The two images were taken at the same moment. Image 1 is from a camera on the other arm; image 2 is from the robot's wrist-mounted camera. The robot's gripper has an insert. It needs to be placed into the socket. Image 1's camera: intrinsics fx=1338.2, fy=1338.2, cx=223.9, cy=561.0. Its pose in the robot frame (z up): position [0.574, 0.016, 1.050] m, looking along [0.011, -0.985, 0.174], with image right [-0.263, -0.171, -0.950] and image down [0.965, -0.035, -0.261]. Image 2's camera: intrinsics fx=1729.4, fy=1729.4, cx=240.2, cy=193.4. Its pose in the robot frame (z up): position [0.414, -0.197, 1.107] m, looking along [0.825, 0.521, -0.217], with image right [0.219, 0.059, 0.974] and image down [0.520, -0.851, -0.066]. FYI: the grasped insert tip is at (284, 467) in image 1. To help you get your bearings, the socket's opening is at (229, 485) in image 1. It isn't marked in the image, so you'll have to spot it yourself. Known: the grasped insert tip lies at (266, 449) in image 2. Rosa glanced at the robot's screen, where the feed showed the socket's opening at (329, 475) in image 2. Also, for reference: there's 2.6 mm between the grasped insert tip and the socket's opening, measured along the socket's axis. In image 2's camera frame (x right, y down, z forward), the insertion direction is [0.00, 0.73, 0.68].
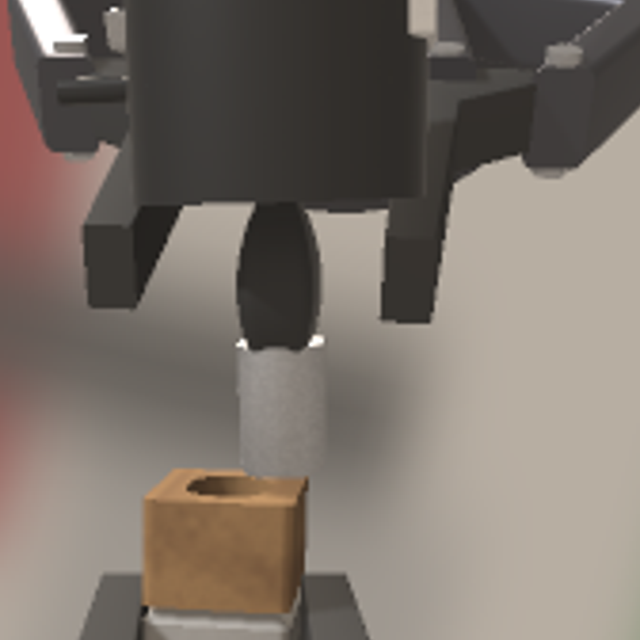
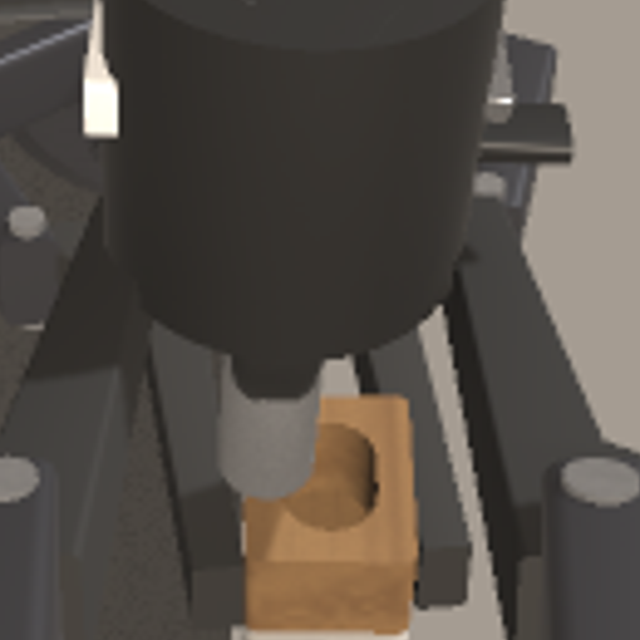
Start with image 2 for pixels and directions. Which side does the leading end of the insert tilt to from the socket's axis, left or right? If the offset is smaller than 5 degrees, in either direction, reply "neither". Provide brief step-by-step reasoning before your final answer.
Leading end at (266, 449)
50 mm back along its center line: (298, 21)
If it were straight, that would be at (271, 37)
The difference has a component of 26.0 px right
At about 13.04 px/mm, that's 26.0 / 13.04 = 2.0 mm
Its tail end leans asin(2.0 / 50) = 2° that way, so its leading end points left
Answer: neither

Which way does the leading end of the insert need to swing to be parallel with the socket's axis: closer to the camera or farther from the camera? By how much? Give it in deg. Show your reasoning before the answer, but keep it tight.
Leading end at (266, 449)
50 mm back along its center line: (298, 21)
If it were straight, that would be at (271, 37)
The difference has a component of 18.1 px farther from the camera
At about 8.02 px/mm, that's 18.1 / 8.02 = 2.3 mm
Its tail end leans asin(2.3 / 50) = 3° that way, so its leading end points closer to the camera
Answer: farther, 3 degrees

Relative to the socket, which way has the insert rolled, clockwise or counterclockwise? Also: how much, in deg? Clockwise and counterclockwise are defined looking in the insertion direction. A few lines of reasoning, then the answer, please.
Across its leading end, its midline runs from (221, 447) to (310, 451)
Matched to the socket, that would run from (221, 447) to (310, 451)
So it's rolled about 0°
Answer: 0 degrees

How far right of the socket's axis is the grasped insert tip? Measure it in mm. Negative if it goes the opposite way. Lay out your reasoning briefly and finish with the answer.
Leading end at (266, 449), socket at (329, 475)
Gap along the axis ≈ 2.6 mm
Pushed straight in, it lands at (265, 466)
Its miss has a component of 63.8 px left
Scale that way ≈ 10.34 px/mm
Offset = 63.8 / 10.34 = 6.2 mm
Answer: -6.2

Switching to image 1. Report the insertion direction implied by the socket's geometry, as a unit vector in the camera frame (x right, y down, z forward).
[-0.02, 0.97, 0.24]

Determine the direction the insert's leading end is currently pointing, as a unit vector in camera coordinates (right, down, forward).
[0.03, 0.96, 0.27]

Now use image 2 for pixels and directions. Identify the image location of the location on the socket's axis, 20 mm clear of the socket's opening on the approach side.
(337, 335)

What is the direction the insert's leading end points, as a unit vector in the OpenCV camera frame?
[-0.04, 0.76, 0.65]

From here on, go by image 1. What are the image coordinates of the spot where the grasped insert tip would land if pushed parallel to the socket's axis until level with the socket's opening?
(283, 489)

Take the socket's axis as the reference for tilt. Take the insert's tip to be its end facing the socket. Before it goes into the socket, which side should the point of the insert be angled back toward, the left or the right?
It should be angled back toward the left.
